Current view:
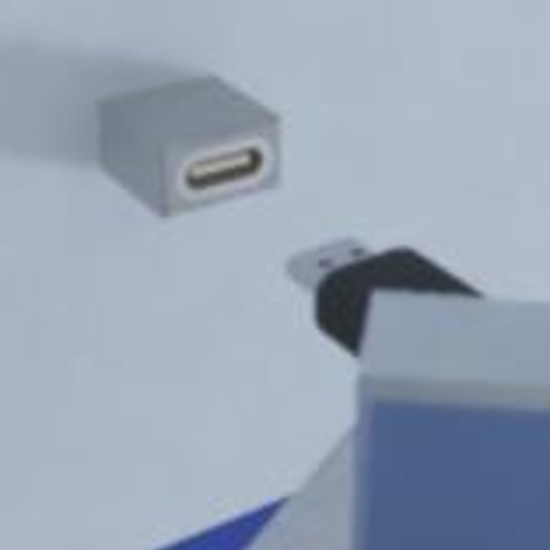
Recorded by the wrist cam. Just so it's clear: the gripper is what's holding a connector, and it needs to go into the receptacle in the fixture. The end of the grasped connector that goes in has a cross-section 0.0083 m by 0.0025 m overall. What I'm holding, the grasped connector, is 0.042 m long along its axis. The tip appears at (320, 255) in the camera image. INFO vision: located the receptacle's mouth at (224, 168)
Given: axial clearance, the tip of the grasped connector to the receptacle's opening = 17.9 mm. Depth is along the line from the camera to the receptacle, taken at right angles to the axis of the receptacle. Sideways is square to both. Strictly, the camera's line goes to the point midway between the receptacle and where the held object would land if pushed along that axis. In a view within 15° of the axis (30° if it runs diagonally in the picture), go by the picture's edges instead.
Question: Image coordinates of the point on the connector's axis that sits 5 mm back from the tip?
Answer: (351, 277)

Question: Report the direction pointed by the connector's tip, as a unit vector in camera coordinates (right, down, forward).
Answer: [-0.65, -0.26, 0.72]

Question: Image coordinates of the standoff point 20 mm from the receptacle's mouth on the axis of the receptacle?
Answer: (329, 243)

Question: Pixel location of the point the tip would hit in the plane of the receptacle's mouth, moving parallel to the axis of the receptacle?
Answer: (227, 187)

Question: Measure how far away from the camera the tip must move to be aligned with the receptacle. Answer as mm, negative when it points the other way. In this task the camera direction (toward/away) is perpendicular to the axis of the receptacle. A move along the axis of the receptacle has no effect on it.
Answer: -1.7

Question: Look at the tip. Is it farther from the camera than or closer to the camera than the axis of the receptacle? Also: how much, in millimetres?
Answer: farther, 1.7 mm

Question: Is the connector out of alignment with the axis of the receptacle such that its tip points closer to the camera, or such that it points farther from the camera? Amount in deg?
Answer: closer, 3.0 deg

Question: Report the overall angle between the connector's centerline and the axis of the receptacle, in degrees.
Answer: 3.1 deg
